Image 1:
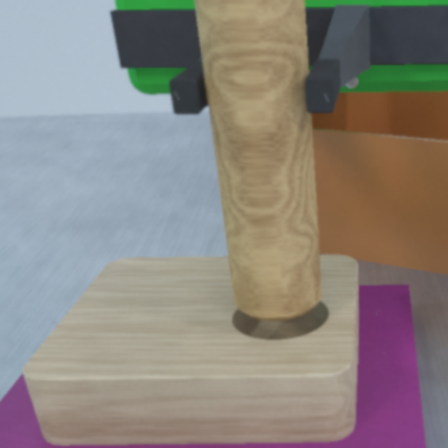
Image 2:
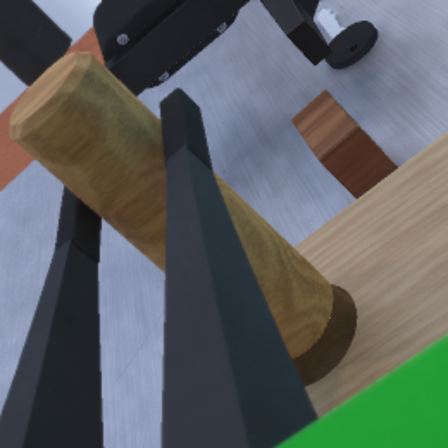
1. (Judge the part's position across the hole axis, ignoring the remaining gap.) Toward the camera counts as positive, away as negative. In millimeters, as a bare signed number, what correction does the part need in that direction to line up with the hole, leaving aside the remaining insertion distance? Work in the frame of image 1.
-0.9
